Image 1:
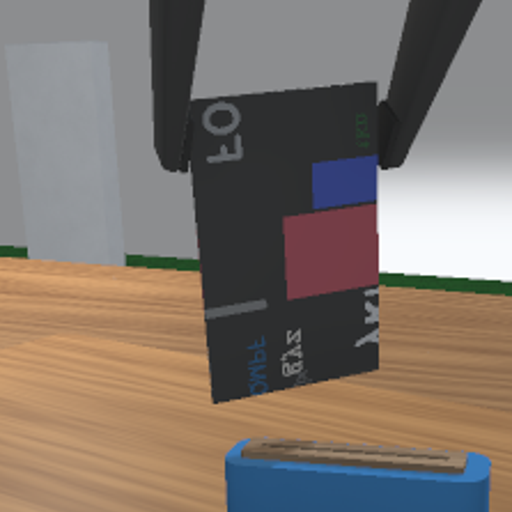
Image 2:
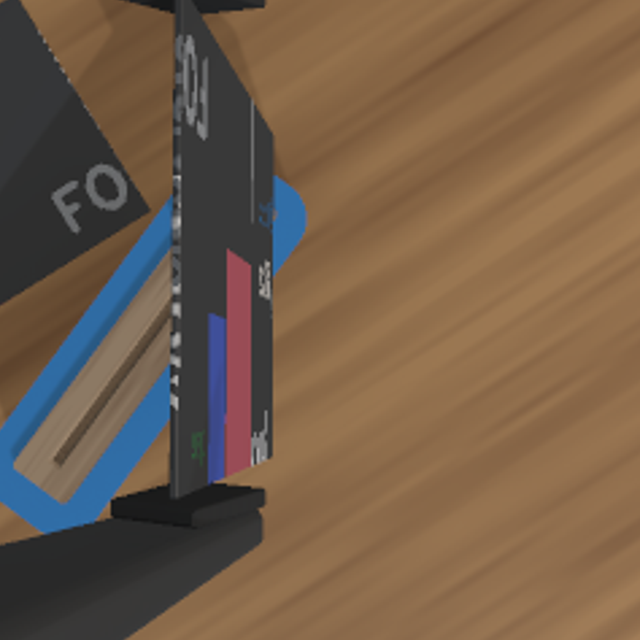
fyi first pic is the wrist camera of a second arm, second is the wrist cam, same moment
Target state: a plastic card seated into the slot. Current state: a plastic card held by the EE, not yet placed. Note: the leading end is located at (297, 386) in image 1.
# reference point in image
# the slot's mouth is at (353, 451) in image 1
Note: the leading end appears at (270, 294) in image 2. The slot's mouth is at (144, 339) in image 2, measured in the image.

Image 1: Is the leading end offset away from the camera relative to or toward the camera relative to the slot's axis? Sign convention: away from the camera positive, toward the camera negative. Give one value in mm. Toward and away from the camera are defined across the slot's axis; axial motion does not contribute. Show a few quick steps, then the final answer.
Leading end at (297, 386), slot at (353, 451)
Gap along the axis ≈ 14.6 mm
Pushed straight in, it lands at (298, 431)
Its miss has a component of 20.2 px away from the camera
Scale that way ≈ 1.16 px/mm
Offset = 20.2 / 1.16 = 17.4 mm
So: 17.4
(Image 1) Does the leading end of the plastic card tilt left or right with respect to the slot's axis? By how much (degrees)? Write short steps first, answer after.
Leading end at (297, 386)
50 mm back along its center line: (290, 224)
If it were straight, that would be at (294, 219)
The difference has a component of 3.3 px left
At about 3.53 px/mm, that's 3.3 / 3.53 = 0.9 mm
Its back end leans asin(0.9 / 50) = 1° that way, so its leading end points right
So: Right, 1°
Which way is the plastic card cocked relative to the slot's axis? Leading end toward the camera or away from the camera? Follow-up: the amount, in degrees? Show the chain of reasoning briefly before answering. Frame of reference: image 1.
If it were straight, the plastic card would be seen about 73° from end-on
It's seen about 65° from end-on
Its back end leans 73 - 65 = 8° toward the camera, so its leading end points away from the camera
So: Away, 8°
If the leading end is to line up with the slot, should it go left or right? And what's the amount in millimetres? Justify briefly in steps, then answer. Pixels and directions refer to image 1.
Leading end at (297, 386), slot at (353, 451)
Gap along the axis ≈ 14.6 mm
Pushed straight in, it lands at (298, 431)
Its miss has a component of 54.2 px left
Scale that way ≈ 3.34 px/mm
Offset = 54.2 / 3.34 = 16.2 mm
So: Right, 16.2 mm
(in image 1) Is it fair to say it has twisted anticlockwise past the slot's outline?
Yes
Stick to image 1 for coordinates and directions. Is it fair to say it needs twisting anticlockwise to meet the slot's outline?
No
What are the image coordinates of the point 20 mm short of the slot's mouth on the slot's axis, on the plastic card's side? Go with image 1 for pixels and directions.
(353, 385)
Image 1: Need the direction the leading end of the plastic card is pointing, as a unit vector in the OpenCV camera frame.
[0.03, 0.89, 0.46]
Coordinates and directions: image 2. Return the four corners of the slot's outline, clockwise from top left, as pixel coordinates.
(228, 217), (235, 222), (61, 461), (54, 456)
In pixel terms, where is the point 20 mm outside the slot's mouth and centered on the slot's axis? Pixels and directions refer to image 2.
(134, 343)
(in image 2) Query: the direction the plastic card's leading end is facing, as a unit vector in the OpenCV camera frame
[0.16, 0.10, 0.98]
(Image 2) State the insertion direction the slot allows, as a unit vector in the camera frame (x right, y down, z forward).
[0.04, 0.03, 1.00]
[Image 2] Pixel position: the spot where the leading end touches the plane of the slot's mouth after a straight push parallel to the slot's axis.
(270, 293)
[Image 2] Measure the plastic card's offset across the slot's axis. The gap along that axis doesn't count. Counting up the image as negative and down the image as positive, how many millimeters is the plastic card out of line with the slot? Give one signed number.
-8.2 mm
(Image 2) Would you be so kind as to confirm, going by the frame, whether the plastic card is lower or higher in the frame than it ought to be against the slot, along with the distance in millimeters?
Higher, 8.2 mm
